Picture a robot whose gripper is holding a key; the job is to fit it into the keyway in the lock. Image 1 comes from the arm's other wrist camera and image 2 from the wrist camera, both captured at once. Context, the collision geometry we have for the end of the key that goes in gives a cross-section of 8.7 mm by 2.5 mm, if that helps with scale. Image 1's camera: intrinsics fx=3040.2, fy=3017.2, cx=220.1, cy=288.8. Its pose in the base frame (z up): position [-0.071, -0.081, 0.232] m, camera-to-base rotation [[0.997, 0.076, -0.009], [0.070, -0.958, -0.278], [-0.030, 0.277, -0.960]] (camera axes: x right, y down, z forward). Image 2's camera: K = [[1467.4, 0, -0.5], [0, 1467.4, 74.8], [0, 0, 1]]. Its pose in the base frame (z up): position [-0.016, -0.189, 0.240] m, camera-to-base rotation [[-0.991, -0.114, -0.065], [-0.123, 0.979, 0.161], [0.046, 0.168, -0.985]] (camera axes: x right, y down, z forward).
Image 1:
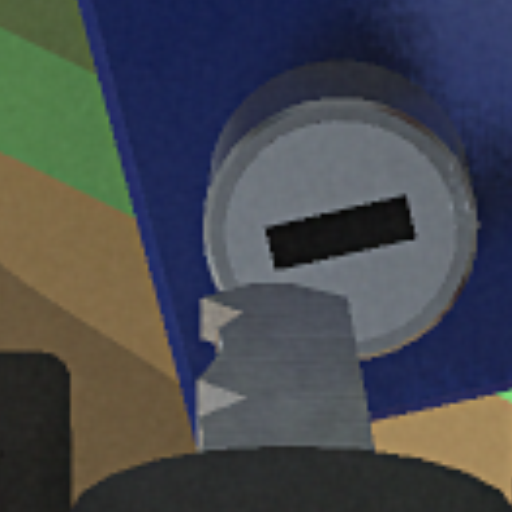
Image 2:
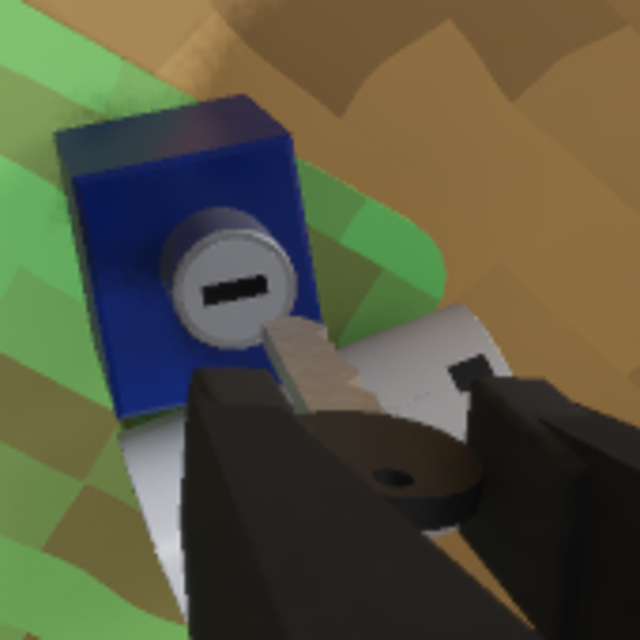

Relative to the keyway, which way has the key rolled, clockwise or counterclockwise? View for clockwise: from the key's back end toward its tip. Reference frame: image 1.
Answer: Clockwise
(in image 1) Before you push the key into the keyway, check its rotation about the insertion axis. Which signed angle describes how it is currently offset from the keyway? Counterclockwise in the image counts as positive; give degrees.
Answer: -14°
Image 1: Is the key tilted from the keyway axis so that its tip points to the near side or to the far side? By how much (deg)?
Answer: 0°
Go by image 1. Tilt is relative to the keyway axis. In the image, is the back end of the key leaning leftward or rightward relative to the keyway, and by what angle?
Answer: Rightward, 2°
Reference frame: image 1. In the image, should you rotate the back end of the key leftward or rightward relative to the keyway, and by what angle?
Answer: Leftward, 2°
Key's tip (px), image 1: (271, 303)
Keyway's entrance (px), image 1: (340, 232)
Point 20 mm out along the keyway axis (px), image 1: (343, 322)
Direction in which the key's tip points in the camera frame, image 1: [-0.01, -0.27, 0.96]
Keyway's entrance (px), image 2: (234, 290)
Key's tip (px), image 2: (290, 325)
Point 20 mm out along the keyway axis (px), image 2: (267, 339)
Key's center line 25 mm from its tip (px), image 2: (335, 401)
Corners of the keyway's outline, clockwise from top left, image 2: (200, 286), (265, 273), (268, 293), (204, 306)
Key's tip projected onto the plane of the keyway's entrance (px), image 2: (264, 289)
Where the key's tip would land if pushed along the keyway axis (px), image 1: (274, 236)
